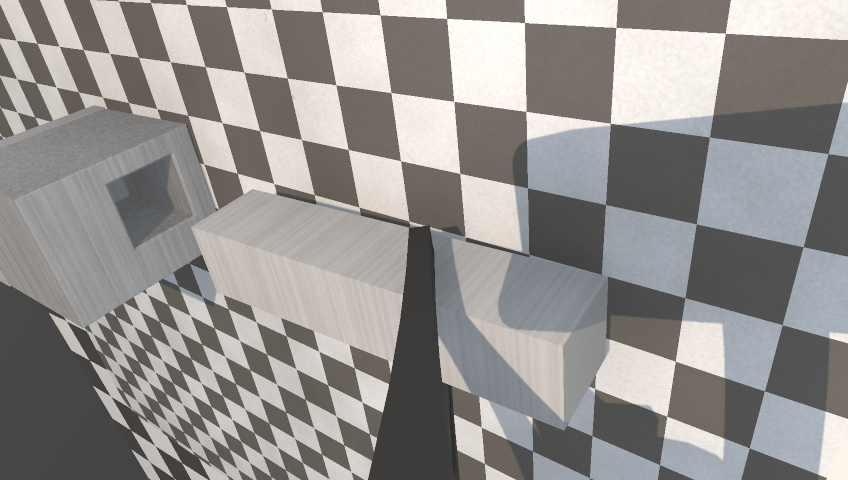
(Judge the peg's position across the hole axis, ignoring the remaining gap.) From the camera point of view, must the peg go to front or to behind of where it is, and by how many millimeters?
To front, 1.4 mm
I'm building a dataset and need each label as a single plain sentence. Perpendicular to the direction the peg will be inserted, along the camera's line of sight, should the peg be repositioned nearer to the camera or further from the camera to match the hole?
It should be repositioned nearer to the camera.
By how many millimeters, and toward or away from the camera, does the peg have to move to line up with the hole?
1.4 mm toward the camera.
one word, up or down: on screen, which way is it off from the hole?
down
